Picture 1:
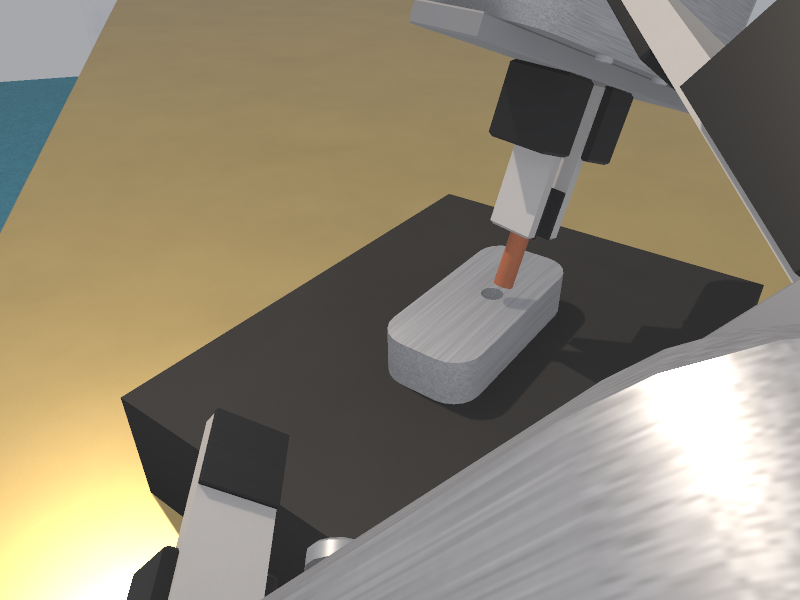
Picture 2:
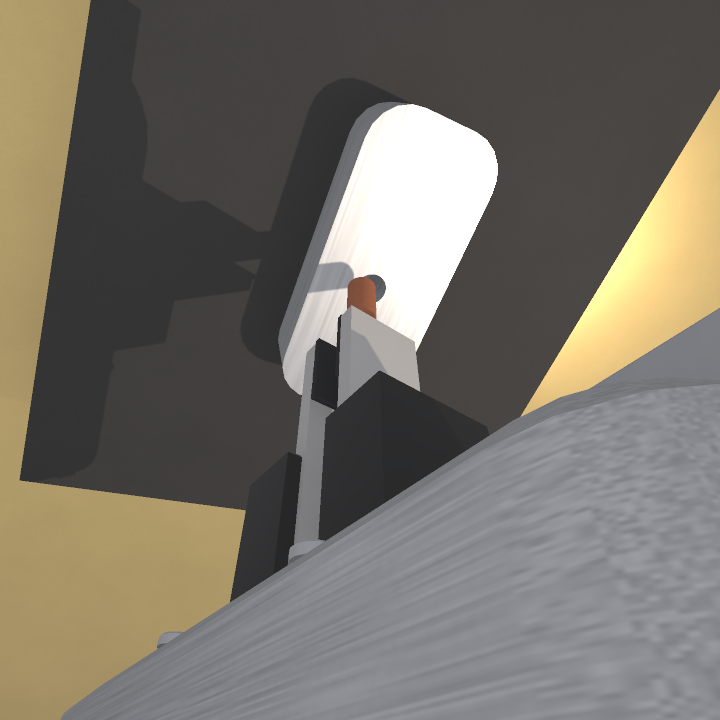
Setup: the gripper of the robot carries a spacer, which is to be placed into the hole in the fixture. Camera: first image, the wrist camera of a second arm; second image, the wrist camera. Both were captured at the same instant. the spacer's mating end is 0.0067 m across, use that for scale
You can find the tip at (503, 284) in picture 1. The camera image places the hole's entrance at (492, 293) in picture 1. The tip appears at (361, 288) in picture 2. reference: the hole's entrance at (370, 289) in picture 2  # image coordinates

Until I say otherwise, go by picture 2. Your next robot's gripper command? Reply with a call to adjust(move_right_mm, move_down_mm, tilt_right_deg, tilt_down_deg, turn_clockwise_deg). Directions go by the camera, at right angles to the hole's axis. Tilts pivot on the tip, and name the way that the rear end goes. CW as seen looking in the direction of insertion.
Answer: adjust(3.7, 2.7, 12, -16, 0)
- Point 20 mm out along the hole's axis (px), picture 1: (496, 243)
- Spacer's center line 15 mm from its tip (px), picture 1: (516, 244)
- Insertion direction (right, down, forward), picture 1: [0.01, 0.83, 0.55]
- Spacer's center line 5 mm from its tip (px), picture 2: (361, 301)
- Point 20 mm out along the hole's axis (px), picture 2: (391, 321)
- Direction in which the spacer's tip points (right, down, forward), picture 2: [0.00, -0.71, 0.70]
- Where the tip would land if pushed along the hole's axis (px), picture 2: (356, 280)
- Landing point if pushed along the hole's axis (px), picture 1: (501, 299)
